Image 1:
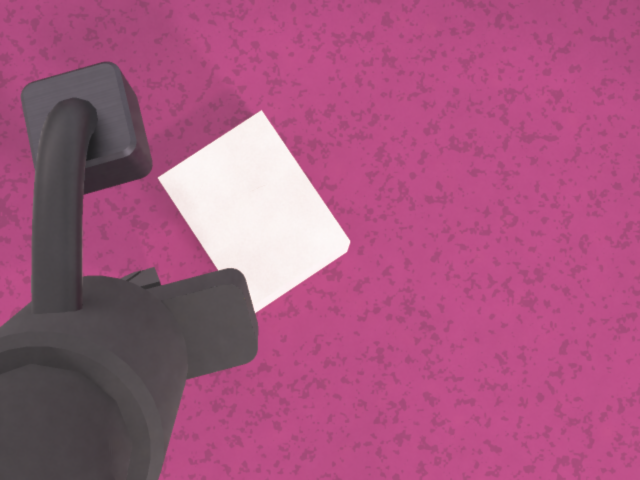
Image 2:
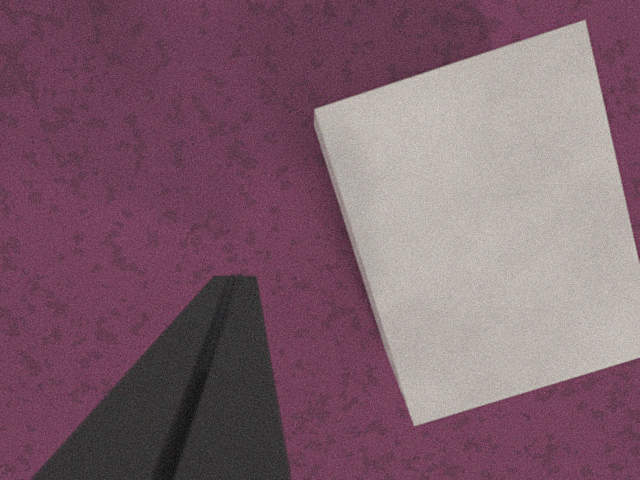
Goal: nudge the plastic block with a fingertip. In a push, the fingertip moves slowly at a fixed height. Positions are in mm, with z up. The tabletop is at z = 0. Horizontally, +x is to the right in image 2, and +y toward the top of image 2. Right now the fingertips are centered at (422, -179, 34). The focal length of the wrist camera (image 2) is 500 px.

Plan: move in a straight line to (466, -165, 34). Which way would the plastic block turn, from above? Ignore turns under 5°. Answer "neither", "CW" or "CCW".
neither
